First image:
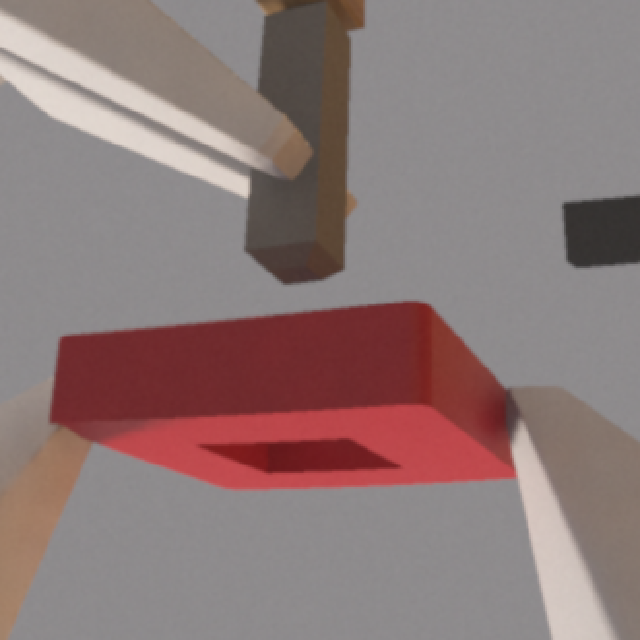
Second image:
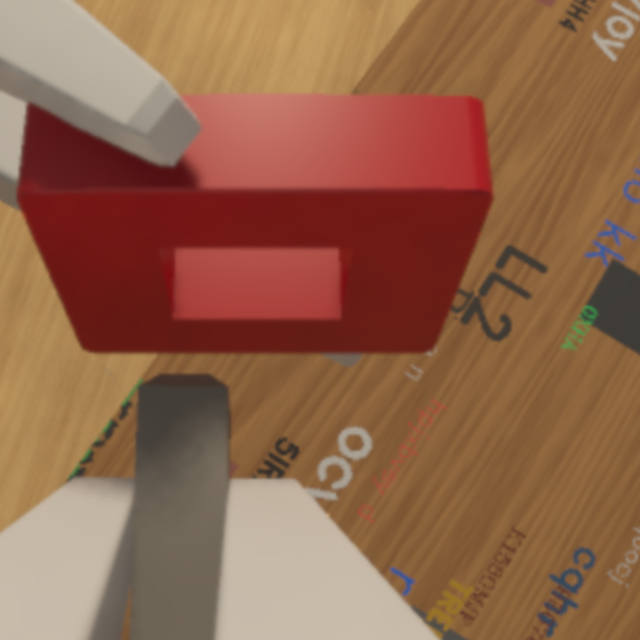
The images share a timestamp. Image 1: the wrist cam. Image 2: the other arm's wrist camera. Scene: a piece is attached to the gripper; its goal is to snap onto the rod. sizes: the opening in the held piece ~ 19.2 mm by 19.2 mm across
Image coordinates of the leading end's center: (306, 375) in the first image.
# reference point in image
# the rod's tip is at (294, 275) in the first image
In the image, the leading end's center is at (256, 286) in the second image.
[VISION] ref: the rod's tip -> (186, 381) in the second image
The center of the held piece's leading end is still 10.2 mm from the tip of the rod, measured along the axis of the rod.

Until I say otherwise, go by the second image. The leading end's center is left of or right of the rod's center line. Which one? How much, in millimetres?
right, 7 mm
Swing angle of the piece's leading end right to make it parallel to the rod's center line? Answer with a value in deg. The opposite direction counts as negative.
0
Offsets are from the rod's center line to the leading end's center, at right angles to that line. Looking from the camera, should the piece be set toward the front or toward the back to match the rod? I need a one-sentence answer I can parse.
It should be set toward the back.
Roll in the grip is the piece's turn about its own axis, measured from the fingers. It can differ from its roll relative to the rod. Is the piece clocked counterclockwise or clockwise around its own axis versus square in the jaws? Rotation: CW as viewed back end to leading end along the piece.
counterclockwise
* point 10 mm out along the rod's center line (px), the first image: (291, 356)
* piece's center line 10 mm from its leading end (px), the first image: (303, 456)
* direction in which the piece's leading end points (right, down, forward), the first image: [0.01, -0.91, 0.42]
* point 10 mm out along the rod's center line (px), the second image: (188, 293)
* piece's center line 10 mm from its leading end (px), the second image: (256, 203)
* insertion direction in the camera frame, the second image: [0.00, 0.92, -0.40]
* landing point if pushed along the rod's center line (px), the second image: (255, 377)
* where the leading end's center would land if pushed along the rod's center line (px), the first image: (309, 297)
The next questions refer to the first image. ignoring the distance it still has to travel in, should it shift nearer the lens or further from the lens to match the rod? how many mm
nearer the lens, 7 mm
